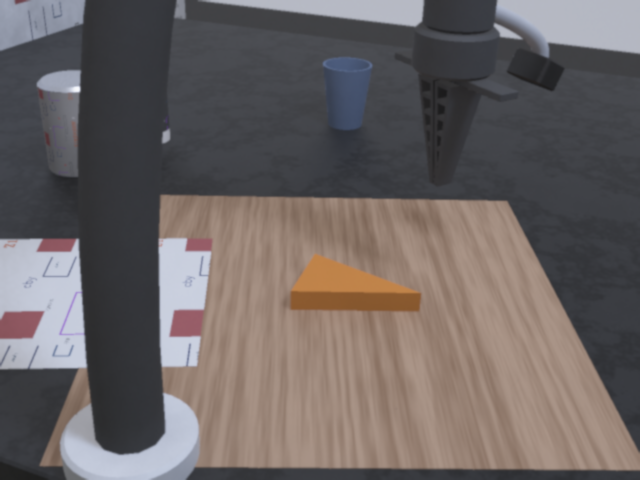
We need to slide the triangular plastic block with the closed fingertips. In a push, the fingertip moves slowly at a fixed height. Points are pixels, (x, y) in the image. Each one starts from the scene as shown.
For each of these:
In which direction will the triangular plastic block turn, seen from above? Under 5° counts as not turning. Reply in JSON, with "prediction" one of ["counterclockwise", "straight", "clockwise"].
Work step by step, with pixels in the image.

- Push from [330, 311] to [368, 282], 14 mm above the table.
Center of mass: [341, 287]
Looking along the push, its line passes 18 mm right of the center of mass.
Pushing on the right turns it counterclockwise.
Answer: {"prediction": "counterclockwise"}

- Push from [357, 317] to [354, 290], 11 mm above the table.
Center of mass: [341, 287]
Looking along the push, its line passes 11 mm right of the center of mass.
Pushing on the right turns it counterclockwise.
Answer: {"prediction": "counterclockwise"}

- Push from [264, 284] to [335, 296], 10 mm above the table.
Center of mass: [341, 287]
Looking along the push, its line passes 17 mm right of the center of mass.
Pushing on the right turns it counterclockwise.
Answer: {"prediction": "counterclockwise"}

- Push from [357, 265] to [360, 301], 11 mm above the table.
Center of mass: [341, 287]
Looking along the push, its line passes 16 mm left of the center of mass.
Pushing on the left turns it clockwise.
Answer: {"prediction": "clockwise"}

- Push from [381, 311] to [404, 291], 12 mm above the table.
Center of mass: [341, 287]
Looking along the push, its line passes 50 mm right of the center of mass.
Pushing on the right turns it counterclockwise.
Answer: {"prediction": "counterclockwise"}
